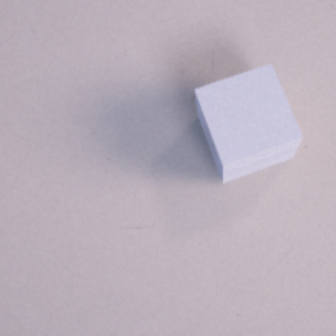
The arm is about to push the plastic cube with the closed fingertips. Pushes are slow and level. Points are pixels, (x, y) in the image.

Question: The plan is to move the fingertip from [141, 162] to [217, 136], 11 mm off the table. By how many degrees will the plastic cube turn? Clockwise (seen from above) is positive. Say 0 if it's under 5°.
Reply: 0
